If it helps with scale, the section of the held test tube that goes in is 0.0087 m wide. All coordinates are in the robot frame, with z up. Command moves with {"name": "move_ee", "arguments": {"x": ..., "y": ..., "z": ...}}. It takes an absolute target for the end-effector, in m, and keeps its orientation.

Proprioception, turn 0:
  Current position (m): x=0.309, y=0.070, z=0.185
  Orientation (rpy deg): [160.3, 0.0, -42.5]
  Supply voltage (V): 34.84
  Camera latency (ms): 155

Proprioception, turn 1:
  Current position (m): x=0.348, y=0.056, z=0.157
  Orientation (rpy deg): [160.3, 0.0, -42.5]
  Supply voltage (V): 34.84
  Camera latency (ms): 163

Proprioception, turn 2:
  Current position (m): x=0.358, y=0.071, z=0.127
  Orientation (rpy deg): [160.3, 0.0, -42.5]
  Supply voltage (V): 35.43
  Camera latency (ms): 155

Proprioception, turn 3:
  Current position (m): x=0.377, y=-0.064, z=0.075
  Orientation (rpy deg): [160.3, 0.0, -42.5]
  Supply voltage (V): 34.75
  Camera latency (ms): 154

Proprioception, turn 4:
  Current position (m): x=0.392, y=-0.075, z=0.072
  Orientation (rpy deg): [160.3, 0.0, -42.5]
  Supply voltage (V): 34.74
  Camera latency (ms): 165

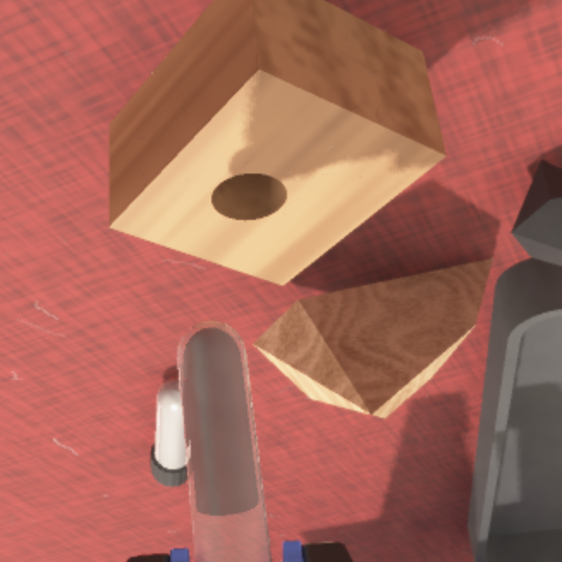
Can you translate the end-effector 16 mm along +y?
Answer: {"name": "move_ee", "arguments": {"x": 0.392, "y": -0.059, "z": 0.072}}
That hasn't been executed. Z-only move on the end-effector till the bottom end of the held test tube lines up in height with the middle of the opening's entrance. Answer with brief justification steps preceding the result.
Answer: Now at x=0.392, y=-0.075, z=0.072
Move by x=0.000, y=0.000, z=-0.021
x: 0.392 + 0.000 = 0.392
y: -0.075 + 0.000 = -0.075
z: 0.072 - 0.021 = 0.051
So: {"name": "move_ee", "arguments": {"x": 0.392, "y": -0.075, "z": 0.051}}
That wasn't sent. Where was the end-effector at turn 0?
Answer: x=0.309, y=0.070, z=0.185
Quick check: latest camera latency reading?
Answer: 165 ms
